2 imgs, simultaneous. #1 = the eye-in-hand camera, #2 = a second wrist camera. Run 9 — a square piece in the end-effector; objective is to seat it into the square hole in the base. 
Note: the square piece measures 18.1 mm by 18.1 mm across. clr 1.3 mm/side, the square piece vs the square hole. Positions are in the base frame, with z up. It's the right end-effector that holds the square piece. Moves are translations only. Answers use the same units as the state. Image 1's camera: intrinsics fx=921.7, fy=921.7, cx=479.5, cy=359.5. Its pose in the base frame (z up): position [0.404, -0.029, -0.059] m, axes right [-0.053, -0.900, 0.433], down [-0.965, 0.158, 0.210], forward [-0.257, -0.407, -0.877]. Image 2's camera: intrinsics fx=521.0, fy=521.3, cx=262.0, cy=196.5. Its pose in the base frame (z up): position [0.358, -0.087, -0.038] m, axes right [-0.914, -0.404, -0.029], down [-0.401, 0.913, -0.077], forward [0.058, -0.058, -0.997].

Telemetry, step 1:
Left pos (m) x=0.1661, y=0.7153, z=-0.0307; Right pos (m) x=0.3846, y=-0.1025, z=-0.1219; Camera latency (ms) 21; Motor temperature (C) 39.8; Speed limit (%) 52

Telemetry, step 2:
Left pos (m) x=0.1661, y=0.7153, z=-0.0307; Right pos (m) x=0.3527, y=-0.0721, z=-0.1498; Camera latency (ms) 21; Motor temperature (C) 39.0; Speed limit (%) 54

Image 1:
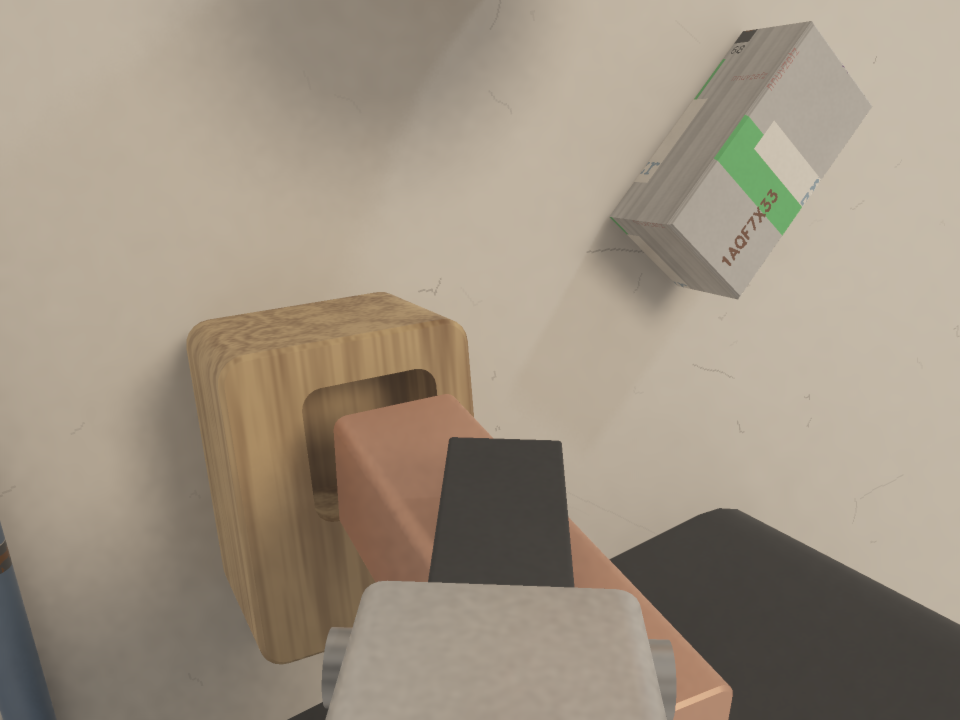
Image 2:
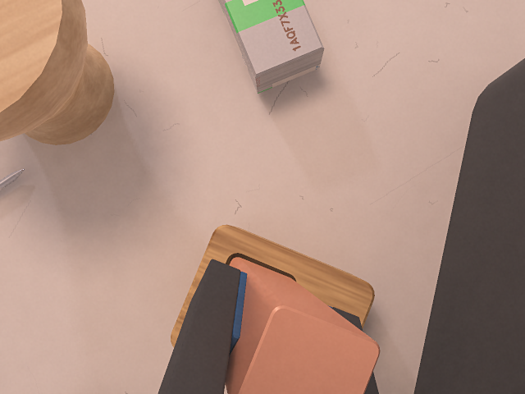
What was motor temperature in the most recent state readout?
39.0 C
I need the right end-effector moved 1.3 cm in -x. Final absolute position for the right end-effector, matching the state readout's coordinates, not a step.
x=0.3397, y=-0.0721, z=-0.1498
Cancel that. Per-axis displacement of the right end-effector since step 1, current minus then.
x=-0.0319, y=0.0304, z=-0.0279
